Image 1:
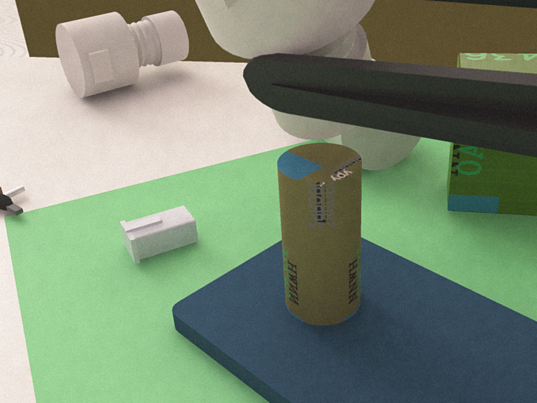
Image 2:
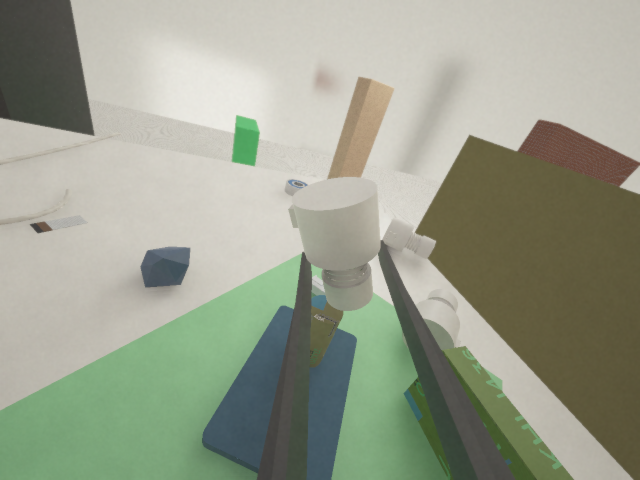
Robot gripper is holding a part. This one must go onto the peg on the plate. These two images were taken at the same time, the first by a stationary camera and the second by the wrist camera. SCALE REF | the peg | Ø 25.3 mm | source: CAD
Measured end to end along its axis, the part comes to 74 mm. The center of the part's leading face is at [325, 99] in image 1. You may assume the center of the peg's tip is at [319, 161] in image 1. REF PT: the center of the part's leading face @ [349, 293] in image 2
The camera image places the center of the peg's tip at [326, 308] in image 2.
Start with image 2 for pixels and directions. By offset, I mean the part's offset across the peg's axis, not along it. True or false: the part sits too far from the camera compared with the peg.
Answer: True

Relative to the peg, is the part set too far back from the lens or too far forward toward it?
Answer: Too far back from the lens, 7.8 mm.
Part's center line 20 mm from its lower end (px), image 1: [309, 50]
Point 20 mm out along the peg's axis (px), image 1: [317, 98]
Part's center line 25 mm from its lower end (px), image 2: [344, 264]
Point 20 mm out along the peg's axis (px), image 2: [335, 287]
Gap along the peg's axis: 14.6 mm
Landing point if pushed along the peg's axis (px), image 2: [342, 307]
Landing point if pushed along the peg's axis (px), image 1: [326, 142]
